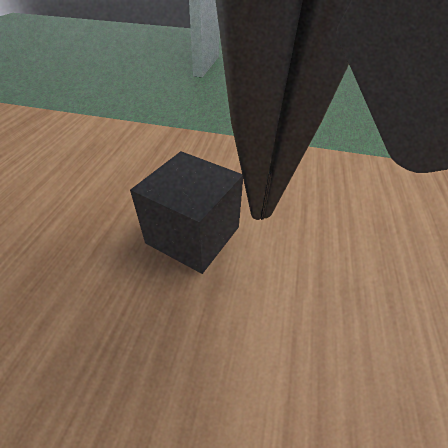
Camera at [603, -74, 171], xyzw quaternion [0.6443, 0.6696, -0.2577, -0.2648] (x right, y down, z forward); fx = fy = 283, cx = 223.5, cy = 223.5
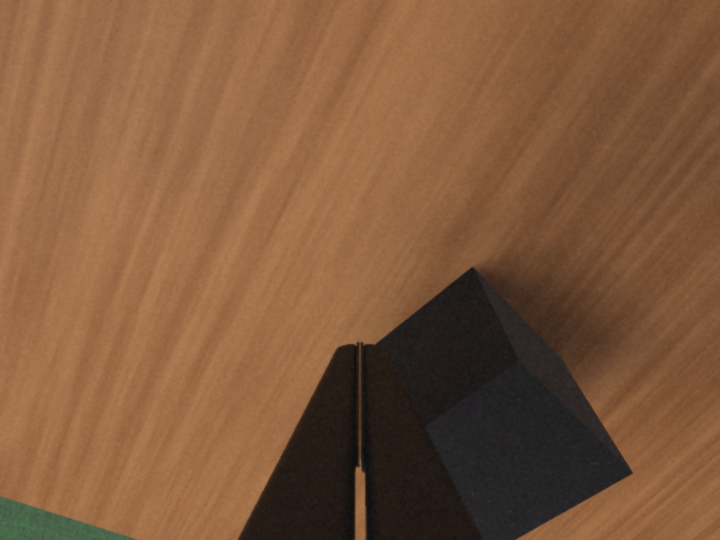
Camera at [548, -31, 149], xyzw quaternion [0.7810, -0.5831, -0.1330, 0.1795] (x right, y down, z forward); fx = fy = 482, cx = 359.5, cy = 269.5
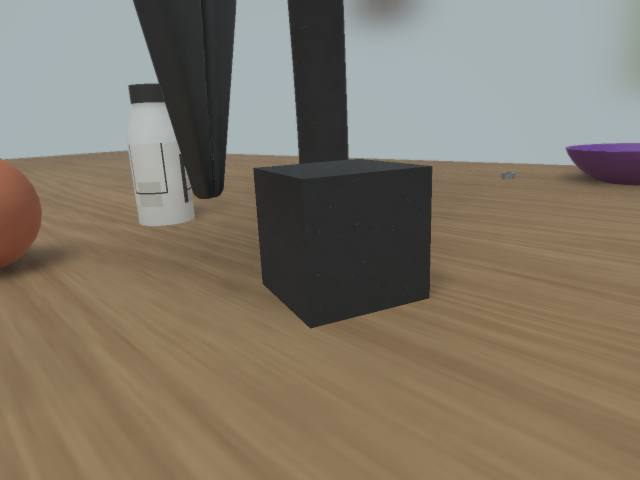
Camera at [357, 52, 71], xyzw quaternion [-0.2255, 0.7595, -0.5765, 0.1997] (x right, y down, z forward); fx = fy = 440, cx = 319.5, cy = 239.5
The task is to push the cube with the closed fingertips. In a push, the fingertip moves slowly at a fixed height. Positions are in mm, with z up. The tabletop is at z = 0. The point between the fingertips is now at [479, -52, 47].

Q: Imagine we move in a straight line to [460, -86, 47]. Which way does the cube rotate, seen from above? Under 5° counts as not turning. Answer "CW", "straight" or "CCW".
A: straight

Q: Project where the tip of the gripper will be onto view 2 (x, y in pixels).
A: [458, 432]

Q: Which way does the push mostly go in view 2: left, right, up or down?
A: right

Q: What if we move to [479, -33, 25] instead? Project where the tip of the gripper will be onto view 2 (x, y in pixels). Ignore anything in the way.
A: [296, 291]

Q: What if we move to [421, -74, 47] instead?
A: [376, 514]
